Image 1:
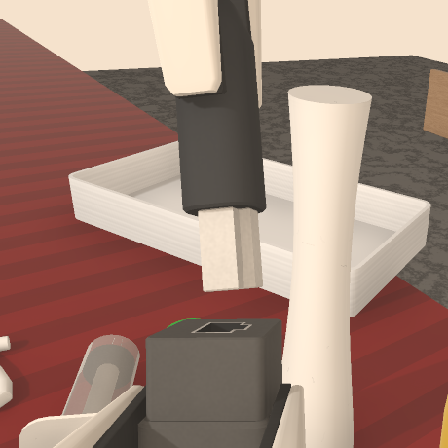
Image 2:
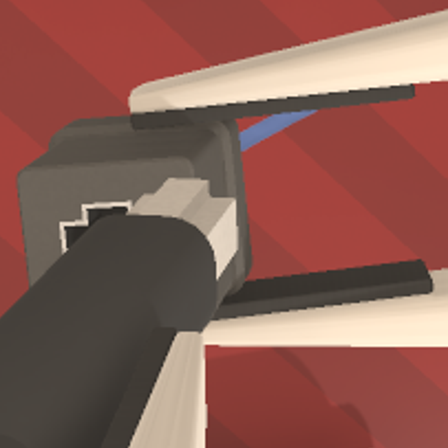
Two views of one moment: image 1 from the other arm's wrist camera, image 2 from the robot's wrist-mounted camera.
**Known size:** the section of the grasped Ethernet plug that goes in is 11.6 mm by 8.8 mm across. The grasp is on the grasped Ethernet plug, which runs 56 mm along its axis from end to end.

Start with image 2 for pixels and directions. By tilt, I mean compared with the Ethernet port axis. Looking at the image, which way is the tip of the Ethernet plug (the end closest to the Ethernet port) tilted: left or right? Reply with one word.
right

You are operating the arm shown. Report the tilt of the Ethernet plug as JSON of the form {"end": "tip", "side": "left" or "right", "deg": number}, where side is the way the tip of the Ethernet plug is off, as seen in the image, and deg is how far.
{"end": "tip", "side": "right", "deg": 5}

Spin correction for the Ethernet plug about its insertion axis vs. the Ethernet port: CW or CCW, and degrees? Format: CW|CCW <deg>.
CCW 5

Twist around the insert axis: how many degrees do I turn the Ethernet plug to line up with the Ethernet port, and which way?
5°, counterclockwise

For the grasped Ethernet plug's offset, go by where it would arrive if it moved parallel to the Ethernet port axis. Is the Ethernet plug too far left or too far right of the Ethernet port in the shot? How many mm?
Right, 13.0 mm

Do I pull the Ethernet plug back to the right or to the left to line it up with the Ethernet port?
left

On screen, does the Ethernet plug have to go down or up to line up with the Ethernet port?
Down

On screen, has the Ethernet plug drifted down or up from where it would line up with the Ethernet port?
Up

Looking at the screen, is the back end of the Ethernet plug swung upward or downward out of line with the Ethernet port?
downward

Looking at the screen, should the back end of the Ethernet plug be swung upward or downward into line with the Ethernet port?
upward

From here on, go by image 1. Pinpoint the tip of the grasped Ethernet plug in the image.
(231, 289)

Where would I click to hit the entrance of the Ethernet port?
(219, 327)

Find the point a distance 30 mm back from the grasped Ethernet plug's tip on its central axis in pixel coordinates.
(220, 136)

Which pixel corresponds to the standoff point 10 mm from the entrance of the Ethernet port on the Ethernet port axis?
(219, 281)

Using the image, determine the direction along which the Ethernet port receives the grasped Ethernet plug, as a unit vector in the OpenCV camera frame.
[0.01, 1.00, 0.00]

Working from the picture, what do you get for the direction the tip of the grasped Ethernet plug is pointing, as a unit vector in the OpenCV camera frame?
[0.09, 0.99, -0.09]

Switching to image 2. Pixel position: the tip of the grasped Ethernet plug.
(191, 220)

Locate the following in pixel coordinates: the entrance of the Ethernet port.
(111, 249)

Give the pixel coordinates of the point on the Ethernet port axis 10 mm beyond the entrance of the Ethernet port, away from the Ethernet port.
(88, 275)

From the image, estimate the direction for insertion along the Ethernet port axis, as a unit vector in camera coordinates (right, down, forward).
[0.10, -0.09, 0.99]

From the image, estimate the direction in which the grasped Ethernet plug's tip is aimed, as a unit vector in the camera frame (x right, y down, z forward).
[0.18, -0.18, 0.97]

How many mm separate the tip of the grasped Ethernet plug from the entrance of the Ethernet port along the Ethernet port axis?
9.5 mm

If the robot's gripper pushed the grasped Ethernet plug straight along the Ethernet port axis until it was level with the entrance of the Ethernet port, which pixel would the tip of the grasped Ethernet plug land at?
(208, 198)

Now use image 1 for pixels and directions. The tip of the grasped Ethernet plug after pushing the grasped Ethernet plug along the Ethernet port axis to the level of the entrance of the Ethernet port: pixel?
(231, 339)
